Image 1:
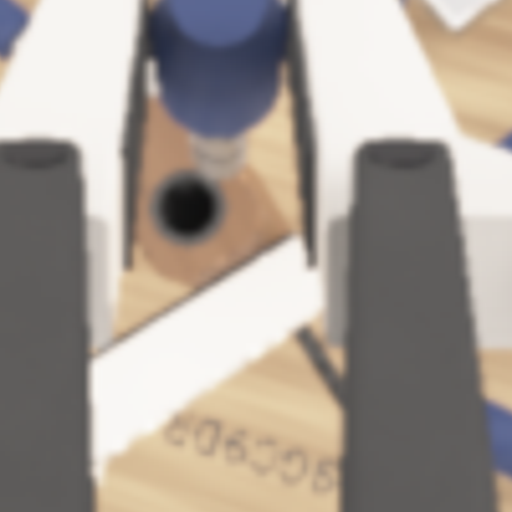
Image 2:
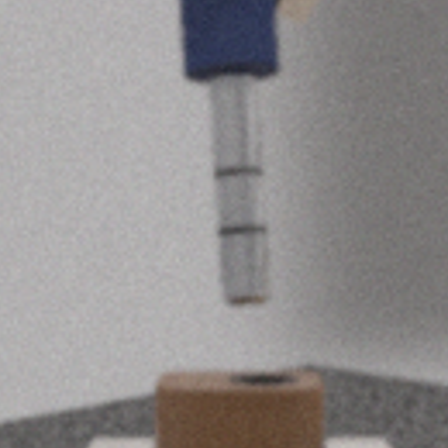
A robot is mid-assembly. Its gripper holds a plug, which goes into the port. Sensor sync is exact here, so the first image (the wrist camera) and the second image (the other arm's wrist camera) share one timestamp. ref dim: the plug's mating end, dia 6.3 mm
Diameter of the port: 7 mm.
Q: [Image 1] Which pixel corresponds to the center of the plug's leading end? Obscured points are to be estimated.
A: [219, 154]
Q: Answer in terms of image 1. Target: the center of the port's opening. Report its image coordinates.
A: [188, 207]
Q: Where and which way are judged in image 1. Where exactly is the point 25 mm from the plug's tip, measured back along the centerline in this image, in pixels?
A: [219, 90]
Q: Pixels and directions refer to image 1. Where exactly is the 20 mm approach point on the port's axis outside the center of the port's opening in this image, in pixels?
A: [164, 190]
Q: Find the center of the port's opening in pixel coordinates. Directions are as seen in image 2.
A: [263, 379]
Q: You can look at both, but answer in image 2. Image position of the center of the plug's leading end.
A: [246, 304]
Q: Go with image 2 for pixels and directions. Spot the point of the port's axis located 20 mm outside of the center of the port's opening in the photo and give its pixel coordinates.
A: [264, 220]
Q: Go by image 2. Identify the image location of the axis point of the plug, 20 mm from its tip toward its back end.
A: [237, 151]
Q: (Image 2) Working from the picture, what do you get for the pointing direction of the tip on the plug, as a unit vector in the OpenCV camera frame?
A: [0.07, 1.00, 0.04]
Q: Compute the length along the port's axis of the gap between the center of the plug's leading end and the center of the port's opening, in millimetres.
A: 8.7
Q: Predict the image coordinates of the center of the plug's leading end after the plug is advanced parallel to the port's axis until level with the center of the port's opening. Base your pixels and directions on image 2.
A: [246, 370]
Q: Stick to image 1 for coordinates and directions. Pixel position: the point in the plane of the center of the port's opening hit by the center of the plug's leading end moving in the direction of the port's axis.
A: [227, 162]
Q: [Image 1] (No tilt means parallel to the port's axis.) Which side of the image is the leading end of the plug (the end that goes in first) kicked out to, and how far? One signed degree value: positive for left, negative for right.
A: 6°
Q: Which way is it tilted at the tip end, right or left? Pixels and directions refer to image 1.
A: left
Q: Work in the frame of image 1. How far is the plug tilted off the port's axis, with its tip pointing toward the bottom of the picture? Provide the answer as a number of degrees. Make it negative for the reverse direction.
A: 8
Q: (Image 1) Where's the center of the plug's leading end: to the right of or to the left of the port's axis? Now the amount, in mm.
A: 4.6 mm right
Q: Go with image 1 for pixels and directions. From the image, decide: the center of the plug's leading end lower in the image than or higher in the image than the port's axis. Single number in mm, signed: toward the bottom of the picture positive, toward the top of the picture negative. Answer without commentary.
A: -5.1
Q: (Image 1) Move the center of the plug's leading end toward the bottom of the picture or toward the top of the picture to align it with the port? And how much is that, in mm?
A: 5.1 mm down
